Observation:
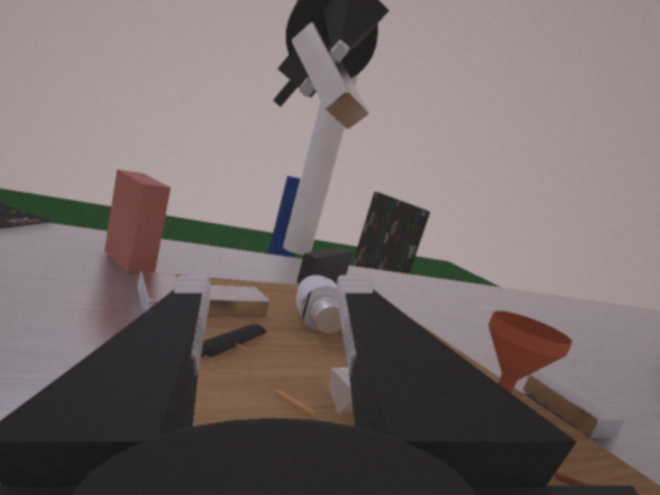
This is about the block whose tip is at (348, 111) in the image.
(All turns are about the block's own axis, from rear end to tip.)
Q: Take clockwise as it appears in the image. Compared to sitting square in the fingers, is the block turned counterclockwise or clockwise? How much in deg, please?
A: Clockwise, 13°

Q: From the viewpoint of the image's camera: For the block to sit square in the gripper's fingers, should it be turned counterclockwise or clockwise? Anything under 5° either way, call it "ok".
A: Counterclockwise
